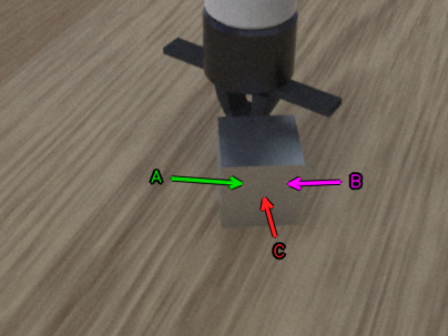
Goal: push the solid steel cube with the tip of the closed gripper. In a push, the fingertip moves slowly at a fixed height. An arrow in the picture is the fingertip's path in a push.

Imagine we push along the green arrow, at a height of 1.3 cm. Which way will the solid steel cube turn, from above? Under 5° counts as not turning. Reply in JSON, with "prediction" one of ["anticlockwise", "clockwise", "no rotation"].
{"prediction": "no rotation"}

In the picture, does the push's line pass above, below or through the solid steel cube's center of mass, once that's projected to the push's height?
Through it

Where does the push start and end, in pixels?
From (172, 178) to (240, 183)
